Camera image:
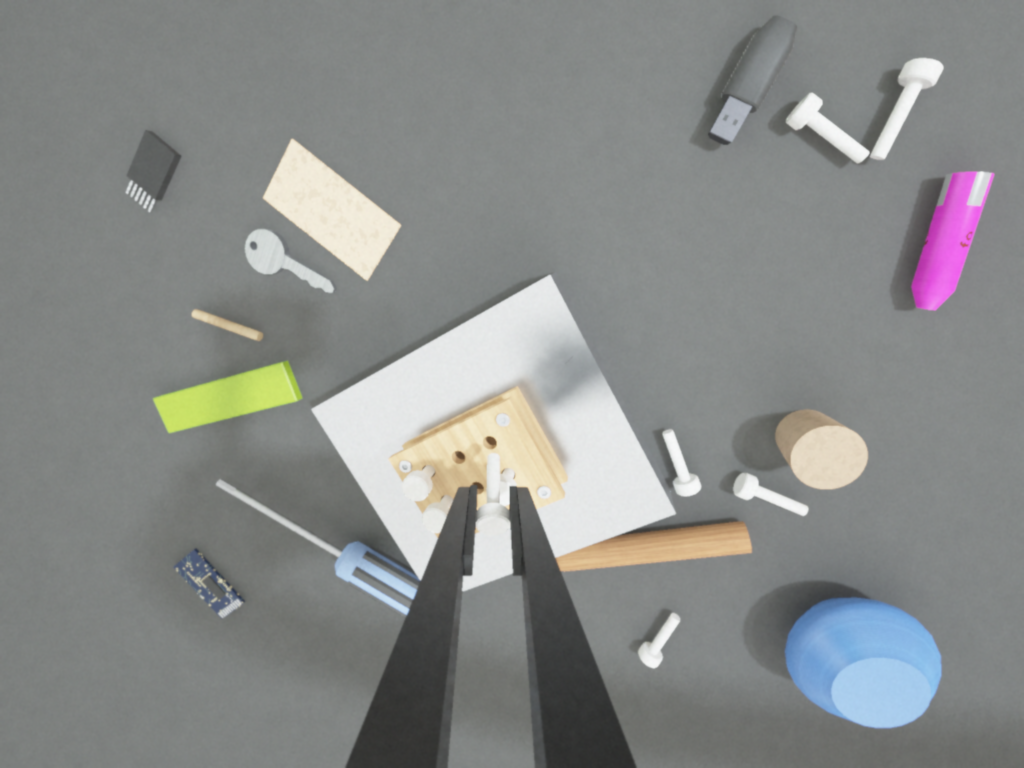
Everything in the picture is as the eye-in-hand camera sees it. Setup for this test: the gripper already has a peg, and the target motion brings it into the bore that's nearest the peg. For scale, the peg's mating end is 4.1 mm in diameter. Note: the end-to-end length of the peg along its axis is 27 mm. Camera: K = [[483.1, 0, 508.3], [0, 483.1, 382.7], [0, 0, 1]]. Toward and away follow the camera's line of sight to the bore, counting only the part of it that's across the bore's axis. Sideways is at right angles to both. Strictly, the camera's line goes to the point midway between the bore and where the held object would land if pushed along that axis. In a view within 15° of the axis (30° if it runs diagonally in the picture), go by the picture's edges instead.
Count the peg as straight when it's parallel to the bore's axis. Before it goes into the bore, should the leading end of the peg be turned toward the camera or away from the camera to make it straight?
away
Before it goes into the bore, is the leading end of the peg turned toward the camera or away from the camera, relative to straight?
toward
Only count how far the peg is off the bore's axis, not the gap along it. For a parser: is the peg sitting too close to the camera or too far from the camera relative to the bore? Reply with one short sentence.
It is too close to the camera.
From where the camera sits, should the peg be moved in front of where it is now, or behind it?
behind
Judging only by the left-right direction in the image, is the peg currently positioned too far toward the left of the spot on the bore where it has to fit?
No
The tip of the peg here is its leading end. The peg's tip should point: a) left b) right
b
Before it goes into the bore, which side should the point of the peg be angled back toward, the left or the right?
It should be angled back toward the right.
